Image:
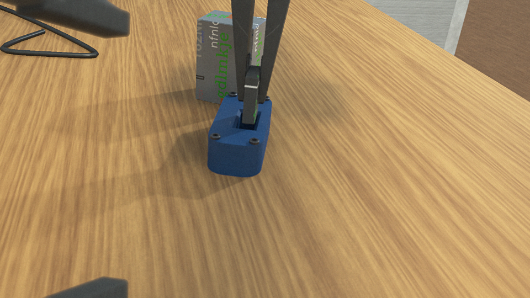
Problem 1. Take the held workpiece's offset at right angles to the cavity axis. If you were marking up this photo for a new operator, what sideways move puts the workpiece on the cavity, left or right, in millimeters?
Left, 2 mm
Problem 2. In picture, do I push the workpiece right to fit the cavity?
No
